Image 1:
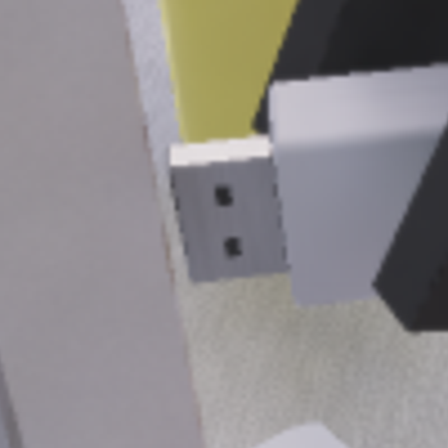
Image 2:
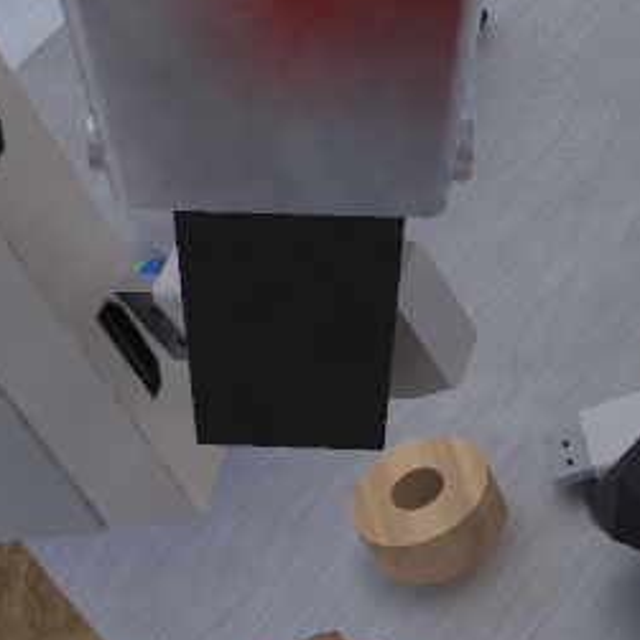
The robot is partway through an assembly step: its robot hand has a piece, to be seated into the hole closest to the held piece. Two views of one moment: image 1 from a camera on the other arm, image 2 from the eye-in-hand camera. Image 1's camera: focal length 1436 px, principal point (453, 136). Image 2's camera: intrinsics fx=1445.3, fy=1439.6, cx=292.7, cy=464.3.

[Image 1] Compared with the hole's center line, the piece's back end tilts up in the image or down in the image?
Down
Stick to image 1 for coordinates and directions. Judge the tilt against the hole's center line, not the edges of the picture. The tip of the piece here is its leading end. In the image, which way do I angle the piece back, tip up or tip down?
Tip down
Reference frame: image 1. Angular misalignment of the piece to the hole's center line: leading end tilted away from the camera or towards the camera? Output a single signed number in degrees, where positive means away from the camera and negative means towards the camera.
11
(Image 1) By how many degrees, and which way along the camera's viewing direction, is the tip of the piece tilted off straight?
11° away from the camera
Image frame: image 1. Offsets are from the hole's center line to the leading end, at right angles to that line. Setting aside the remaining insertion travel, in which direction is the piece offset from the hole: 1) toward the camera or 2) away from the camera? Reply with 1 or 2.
2
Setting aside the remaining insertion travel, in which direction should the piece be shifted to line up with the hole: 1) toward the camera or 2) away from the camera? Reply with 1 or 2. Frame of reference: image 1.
1
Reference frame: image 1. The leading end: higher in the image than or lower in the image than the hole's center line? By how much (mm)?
Higher, 4 mm
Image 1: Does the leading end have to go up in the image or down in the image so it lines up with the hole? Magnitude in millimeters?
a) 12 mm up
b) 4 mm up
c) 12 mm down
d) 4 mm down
d
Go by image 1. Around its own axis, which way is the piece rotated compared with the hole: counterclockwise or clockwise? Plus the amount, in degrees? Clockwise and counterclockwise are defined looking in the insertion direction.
Counterclockwise, 9°
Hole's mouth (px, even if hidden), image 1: (162, 256)
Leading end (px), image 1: (179, 210)
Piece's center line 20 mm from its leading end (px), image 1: (403, 184)
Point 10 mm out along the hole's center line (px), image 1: (274, 229)
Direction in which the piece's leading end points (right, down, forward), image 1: [-0.99, 0.11, -0.10]
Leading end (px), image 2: (151, 312)
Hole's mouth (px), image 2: (133, 346)
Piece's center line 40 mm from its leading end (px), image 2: (427, 317)
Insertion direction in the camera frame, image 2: [-0.88, 0.09, 0.47]
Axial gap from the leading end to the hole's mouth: 2 mm
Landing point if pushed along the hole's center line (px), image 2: (135, 315)
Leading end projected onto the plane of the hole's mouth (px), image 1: (151, 217)
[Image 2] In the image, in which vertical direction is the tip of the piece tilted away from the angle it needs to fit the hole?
Up
